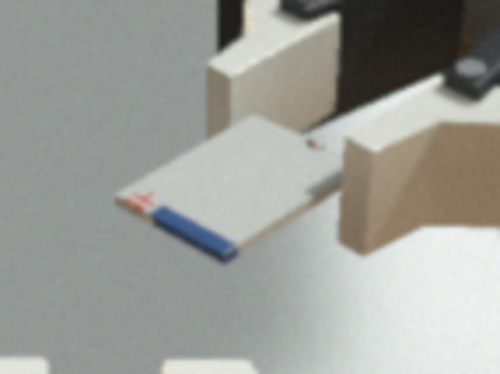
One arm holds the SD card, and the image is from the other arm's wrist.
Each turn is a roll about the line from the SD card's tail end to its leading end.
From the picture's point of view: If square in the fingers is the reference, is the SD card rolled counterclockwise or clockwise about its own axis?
counterclockwise
